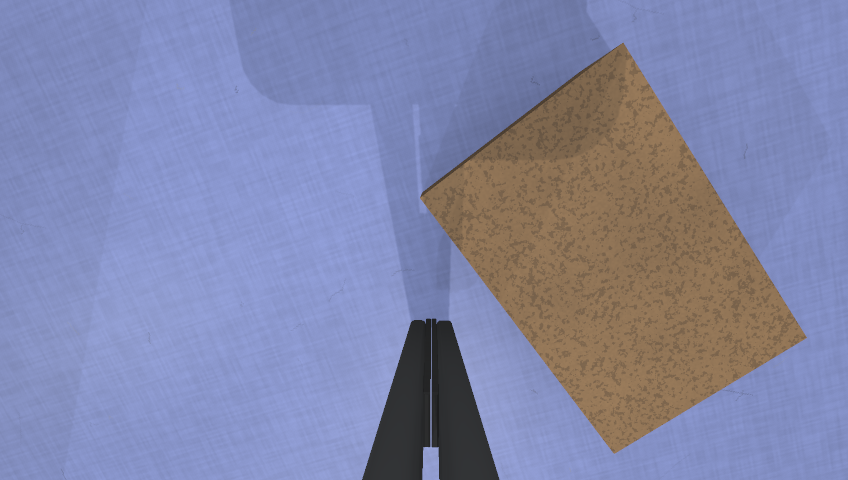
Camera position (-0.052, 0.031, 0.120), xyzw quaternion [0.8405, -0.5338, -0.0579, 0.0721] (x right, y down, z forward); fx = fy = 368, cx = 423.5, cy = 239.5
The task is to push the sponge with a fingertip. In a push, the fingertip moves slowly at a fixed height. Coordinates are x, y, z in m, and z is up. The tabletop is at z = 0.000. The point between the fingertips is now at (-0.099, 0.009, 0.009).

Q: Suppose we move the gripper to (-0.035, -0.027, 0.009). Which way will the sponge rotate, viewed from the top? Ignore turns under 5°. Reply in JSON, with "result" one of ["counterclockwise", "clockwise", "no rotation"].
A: {"result": "clockwise"}
